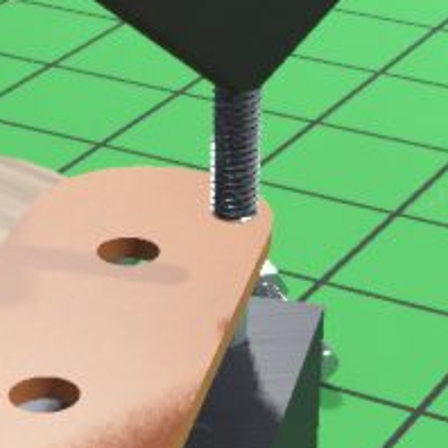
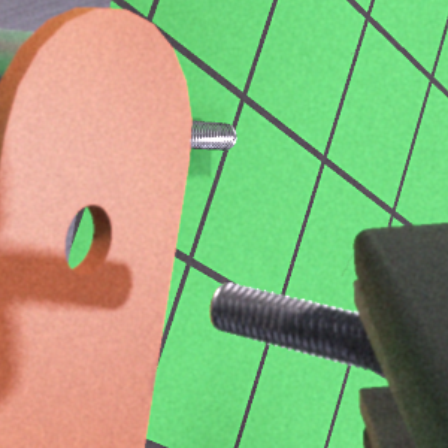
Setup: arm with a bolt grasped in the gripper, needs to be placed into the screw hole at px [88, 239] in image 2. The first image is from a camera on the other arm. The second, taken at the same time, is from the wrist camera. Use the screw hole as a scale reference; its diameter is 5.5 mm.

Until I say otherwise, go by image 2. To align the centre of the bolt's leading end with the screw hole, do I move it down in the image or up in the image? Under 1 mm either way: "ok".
Up
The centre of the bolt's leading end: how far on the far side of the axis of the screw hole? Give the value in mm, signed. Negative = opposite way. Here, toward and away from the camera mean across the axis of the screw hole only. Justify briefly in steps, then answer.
Image 2: tip at (223, 306), screw hole at (88, 239)
Image 1: tip at (234, 213), screw hole at (128, 251)
Let g be the gap along the axis, d the offset away from image 2's camera, and s the offset downward in image 2
s ≈ 2.6 mm
In image 2 it looks 11.6 mm out along the axis: 0.76 g + 0.65 d - 0.01 s = 11.6
In image 1 it looks 8.7 mm across the axis (right is positive): 0.93 d - 0.36 s = 8.7
Solving: g = 6.4 mm, d = 10.4 mm
=> +10.4
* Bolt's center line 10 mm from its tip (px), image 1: (237, 99)
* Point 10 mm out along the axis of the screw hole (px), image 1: (127, 144)
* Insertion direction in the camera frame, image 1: [0.00, 0.87, 0.49]
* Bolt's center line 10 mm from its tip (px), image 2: (329, 332)
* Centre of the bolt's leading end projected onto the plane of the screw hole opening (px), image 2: (160, 290)
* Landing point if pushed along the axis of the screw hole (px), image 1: (232, 283)
